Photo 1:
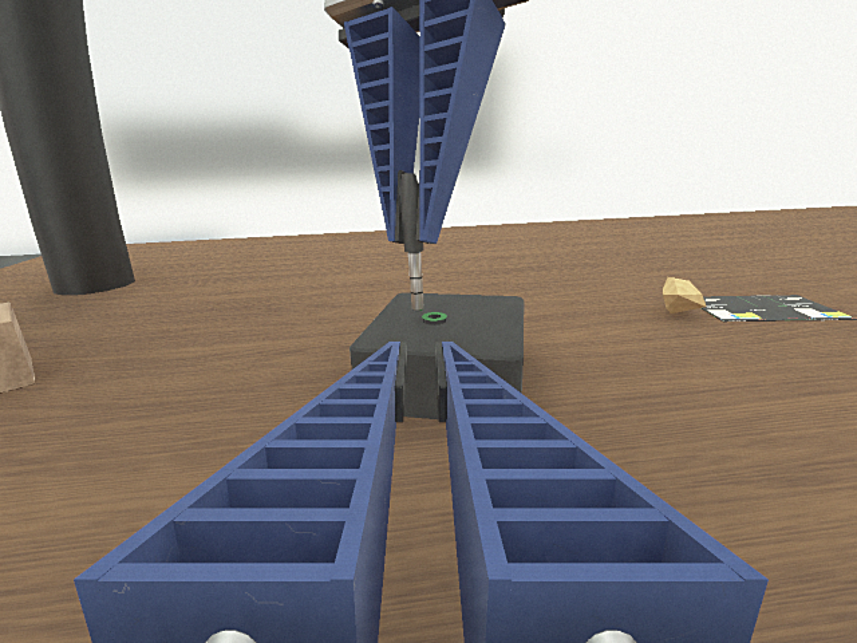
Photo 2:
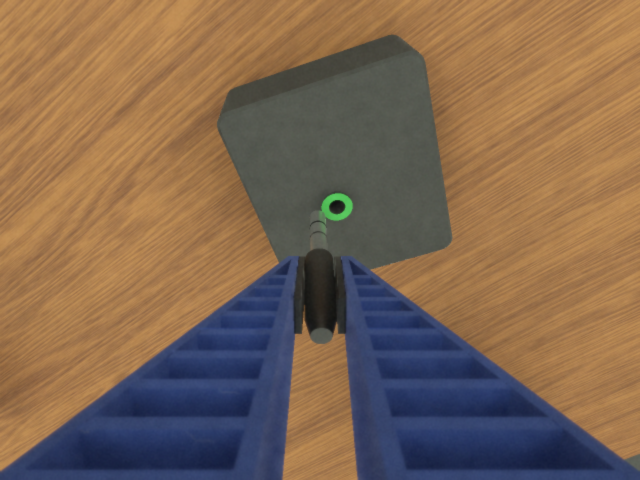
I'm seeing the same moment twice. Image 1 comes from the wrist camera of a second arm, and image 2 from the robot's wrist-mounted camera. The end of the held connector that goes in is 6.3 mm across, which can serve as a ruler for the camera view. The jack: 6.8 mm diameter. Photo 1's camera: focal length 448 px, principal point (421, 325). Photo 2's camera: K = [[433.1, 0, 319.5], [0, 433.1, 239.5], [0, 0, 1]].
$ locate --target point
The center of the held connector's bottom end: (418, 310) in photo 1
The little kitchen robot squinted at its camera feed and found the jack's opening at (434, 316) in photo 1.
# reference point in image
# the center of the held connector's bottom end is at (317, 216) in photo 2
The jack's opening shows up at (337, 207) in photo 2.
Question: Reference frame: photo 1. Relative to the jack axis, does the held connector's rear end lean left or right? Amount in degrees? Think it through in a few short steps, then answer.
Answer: Tip at (418, 310)
50 mm back along its center line: (411, 208)
If it were straight, that would be at (414, 209)
The difference has a component of 3.4 px left
At about 2.12 px/mm, that's 3.4 / 2.12 = 1.6 mm
Its rear end leans asin(1.6 / 50) = 2° that way, so its tip points right
Answer: 2° left

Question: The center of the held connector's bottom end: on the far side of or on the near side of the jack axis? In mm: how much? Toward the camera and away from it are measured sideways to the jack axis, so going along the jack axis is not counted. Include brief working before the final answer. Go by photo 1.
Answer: Photo 1: tip at (418, 310), jack at (434, 316)
Photo 2: tip at (317, 216), jack at (337, 207)
Let g be the gap along the axis, d the offset away from photo 1's camera, and s the offset to the right in photo 1
s ≈ -8.1 mm
In photo 1 it looks 3.4 mm out along the axis: 0.94 g + 0.34 d + 0.01 s = 3.4
In photo 2 it looks 1.9 mm out along the axis: 0.51 g - 0.82 d - 0.26 s = 1.9
Solving: g = 2.9 mm, d = 2.1 mm
Answer: 2.1 mm to the far side

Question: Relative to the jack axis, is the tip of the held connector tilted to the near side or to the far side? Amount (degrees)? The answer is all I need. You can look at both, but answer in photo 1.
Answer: 3° to the near side
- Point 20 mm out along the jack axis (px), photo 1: (433, 277)
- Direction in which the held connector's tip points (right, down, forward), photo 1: [0.07, 0.95, 0.31]
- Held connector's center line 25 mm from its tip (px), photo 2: (318, 251)
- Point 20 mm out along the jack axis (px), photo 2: (342, 234)
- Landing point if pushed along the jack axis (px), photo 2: (317, 212)
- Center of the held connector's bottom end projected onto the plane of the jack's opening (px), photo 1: (418, 315)

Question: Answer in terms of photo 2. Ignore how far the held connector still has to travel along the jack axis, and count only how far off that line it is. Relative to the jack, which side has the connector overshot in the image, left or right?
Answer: Left
